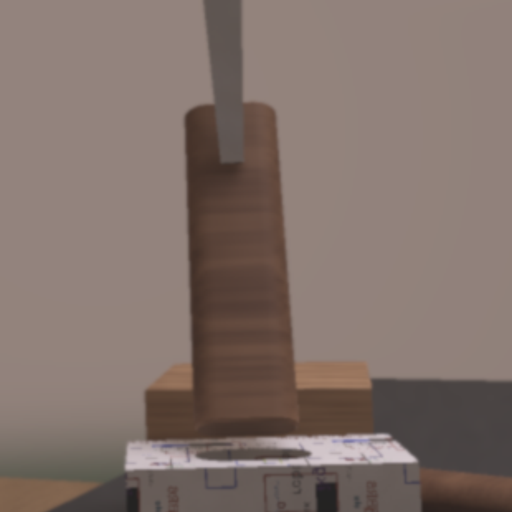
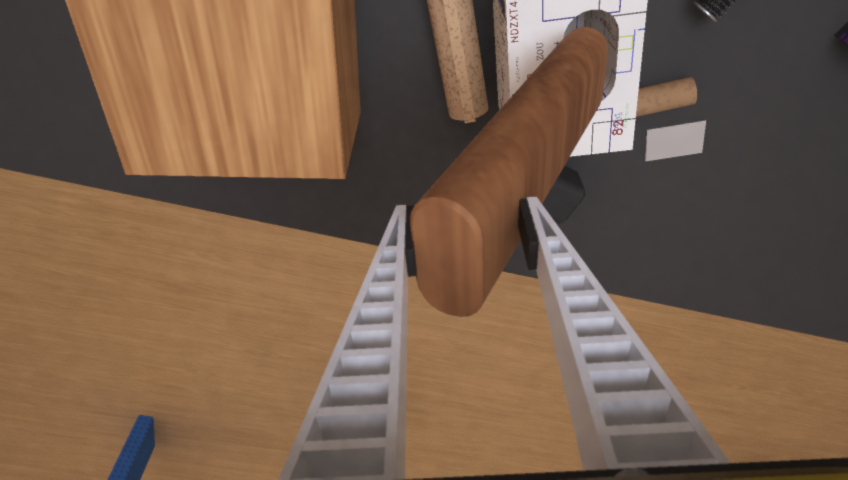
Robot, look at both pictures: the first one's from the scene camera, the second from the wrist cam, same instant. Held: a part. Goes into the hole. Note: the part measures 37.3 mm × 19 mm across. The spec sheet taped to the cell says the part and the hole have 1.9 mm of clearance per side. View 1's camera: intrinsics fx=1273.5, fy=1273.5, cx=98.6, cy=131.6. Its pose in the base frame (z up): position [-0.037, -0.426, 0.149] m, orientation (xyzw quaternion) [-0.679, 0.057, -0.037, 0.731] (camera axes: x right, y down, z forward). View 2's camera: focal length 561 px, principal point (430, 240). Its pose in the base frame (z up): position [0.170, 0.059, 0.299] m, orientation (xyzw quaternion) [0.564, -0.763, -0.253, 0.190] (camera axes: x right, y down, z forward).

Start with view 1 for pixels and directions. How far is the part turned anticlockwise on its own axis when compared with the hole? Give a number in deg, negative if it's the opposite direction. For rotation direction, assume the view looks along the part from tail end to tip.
-4

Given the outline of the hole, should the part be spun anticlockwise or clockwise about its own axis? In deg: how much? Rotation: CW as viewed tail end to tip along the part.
4 degrees anticlockwise

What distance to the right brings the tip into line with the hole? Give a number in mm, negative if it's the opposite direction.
2.0

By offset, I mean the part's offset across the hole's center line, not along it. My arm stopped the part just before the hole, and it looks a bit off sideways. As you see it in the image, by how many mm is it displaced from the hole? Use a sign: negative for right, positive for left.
+2.0 mm

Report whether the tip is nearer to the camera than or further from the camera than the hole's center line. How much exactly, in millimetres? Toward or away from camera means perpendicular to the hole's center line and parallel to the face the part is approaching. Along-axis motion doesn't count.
4.7 mm further

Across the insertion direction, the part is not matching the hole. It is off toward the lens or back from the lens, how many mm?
Back from the lens, 4.7 mm.

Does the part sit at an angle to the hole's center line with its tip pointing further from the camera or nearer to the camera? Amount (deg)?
27 degrees nearer

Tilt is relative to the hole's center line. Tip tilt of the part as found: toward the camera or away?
As found, the tip is tilted 27° toward the camera.

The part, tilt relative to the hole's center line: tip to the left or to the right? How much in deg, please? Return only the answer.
1 degree right
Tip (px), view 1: (246, 429)
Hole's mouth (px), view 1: (253, 454)
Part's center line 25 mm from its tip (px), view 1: (242, 362)
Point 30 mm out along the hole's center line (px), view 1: (249, 368)
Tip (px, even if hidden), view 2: (582, 72)
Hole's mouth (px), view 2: (589, 60)
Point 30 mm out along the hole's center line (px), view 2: (608, 87)
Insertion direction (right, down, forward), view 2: [0.00, -0.60, 0.80]
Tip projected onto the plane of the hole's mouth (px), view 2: (578, 65)
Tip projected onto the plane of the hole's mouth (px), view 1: (247, 452)

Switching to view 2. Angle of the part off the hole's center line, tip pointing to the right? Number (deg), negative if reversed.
27

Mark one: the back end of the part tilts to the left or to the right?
left
